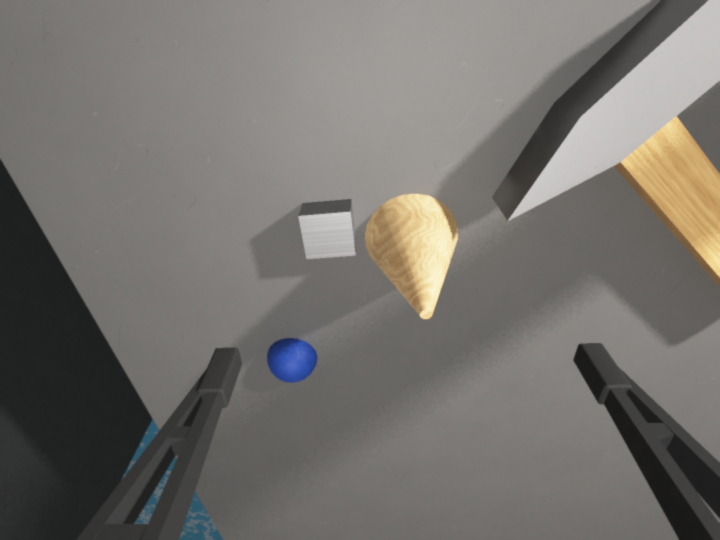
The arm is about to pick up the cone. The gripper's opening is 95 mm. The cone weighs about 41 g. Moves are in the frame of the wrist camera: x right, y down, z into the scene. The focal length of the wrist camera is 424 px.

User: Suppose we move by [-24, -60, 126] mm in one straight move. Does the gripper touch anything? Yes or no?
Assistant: Yes

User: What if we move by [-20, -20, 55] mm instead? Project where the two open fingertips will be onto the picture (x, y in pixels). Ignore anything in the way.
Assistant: [229, 282] and [458, 278]
